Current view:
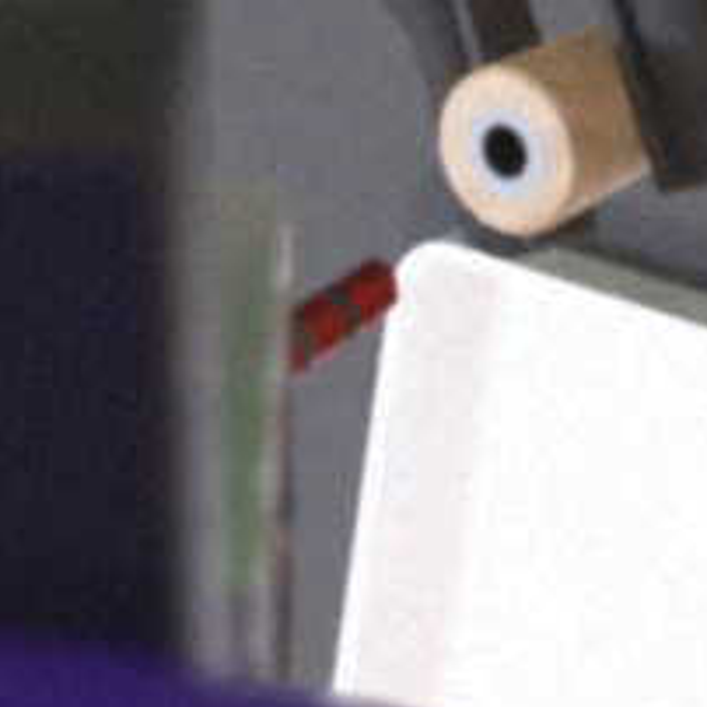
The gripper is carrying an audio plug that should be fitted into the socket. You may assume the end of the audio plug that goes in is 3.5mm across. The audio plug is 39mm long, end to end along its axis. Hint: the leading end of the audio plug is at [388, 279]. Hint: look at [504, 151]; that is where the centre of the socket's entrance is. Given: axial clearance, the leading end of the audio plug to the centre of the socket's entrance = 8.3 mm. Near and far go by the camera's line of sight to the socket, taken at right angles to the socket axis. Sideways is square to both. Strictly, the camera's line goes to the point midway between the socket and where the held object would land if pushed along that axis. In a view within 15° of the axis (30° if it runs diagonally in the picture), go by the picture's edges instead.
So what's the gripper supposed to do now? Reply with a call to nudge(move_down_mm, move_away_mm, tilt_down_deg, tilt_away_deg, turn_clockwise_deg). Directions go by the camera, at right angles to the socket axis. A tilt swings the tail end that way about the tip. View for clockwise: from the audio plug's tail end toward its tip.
nudge(-3.8, -6.6, -4, -14, 0)
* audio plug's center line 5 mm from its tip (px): [329, 317]
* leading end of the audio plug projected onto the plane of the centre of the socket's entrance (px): [462, 239]
